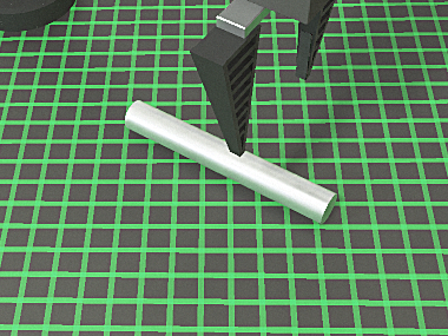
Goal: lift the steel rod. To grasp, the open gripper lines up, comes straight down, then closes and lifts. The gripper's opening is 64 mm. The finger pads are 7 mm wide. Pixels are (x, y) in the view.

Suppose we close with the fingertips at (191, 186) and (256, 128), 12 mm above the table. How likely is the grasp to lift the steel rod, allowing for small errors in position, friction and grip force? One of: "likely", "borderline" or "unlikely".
borderline
